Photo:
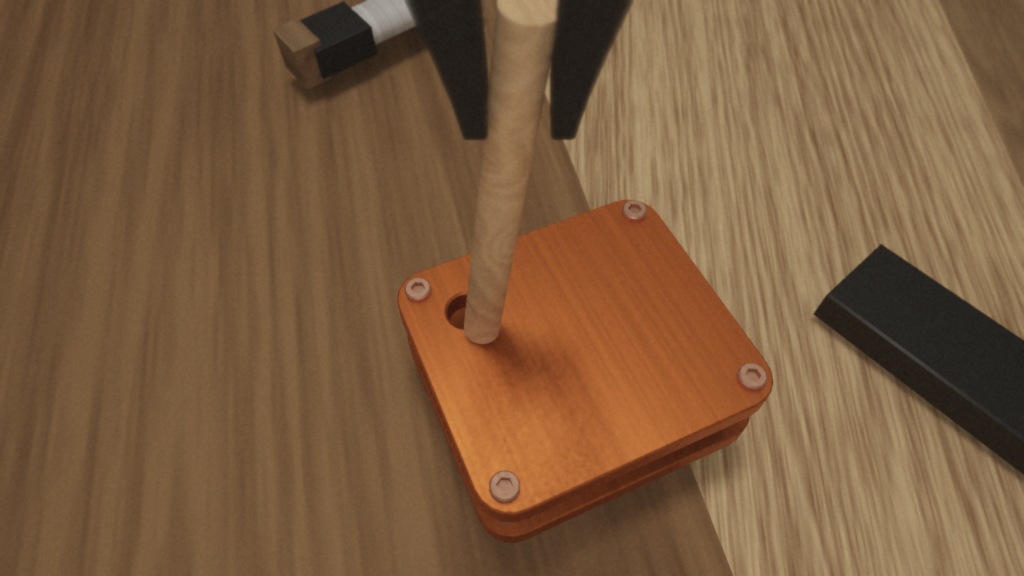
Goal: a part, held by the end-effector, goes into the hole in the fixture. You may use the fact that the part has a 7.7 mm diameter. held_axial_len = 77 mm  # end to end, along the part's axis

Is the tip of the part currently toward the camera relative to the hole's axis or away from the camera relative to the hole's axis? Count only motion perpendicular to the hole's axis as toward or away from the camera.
Toward
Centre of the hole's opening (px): [467, 310]
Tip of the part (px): [481, 328]
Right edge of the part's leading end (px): [499, 327]
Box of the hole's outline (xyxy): [446, 293, 487, 327]
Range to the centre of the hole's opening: 14.9 cm
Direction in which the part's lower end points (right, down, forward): [-0.11, 0.56, 0.82]
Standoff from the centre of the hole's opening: 1 mm
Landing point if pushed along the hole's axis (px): [481, 330]
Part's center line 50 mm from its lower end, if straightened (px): [466, 164]
